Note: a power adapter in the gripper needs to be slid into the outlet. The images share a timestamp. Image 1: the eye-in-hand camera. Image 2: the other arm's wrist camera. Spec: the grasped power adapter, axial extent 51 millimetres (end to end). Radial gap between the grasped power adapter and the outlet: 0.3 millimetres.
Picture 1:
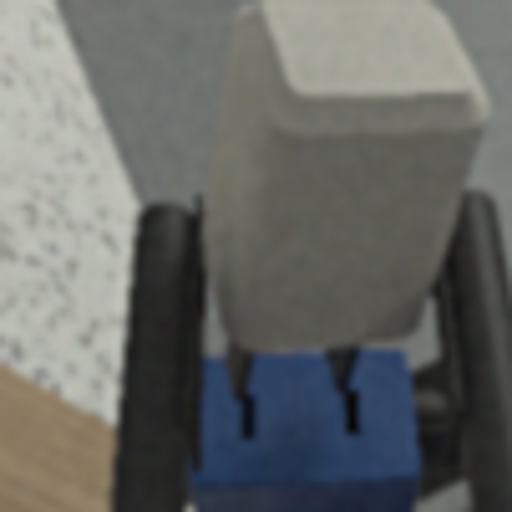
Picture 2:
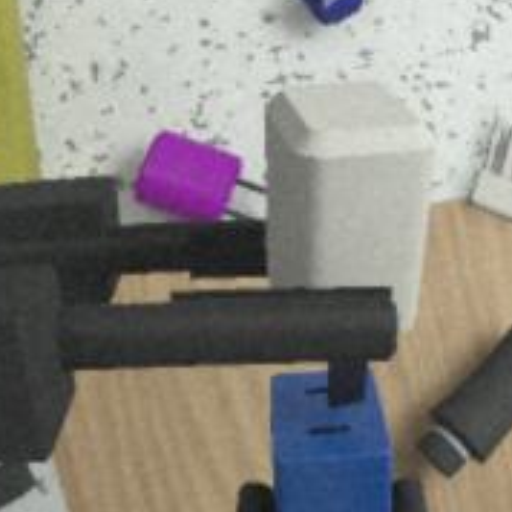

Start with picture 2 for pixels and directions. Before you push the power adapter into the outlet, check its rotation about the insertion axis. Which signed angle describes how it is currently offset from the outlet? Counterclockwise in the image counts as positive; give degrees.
+12°

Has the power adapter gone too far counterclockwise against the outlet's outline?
Yes

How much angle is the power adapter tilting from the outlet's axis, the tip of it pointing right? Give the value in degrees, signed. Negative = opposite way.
-3

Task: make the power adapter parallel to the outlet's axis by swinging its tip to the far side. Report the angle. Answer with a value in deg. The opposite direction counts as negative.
-11

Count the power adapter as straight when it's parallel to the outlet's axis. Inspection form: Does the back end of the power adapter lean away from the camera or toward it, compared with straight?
The back end leans 11° toward the camera.

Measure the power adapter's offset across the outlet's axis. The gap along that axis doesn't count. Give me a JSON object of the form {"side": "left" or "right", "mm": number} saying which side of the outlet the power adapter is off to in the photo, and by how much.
{"side": "right", "mm": 1.6}

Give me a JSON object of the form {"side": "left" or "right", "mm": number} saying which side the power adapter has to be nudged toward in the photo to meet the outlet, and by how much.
{"side": "left", "mm": 1.6}

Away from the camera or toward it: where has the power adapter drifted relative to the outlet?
Away from it

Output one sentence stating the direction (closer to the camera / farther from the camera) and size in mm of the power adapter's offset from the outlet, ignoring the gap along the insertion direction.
The power adapter is 1.6 mm farther from the camera.

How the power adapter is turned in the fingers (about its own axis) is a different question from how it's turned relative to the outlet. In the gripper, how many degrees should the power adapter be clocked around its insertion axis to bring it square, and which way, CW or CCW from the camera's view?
12° CW

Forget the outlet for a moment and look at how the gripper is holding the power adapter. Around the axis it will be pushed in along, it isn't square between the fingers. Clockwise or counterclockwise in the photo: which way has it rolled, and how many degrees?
counterclockwise, 12 degrees
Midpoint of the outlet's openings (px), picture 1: [300, 414]
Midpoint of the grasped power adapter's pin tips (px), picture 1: [285, 379]
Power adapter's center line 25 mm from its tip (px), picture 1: [320, 233]
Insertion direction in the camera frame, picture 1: [0.01, 0.74, 0.67]
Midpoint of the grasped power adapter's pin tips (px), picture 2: [334, 379]
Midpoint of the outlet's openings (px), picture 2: [326, 409]
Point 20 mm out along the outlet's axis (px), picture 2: [323, 307]
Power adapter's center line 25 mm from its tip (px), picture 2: [340, 259]
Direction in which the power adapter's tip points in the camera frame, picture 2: [-0.03, 0.70, 0.71]
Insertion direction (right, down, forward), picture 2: [0.03, 0.82, 0.57]
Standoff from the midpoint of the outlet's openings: 5.1 mm
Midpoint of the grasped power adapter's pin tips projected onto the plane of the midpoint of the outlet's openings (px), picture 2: [335, 404]
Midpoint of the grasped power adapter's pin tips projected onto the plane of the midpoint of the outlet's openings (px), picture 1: [287, 403]

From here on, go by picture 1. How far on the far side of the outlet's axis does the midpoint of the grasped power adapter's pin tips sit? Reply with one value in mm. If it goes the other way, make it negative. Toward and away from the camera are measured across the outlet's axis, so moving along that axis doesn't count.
1.7

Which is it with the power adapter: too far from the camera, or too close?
Too far from the camera, 1.7 mm.
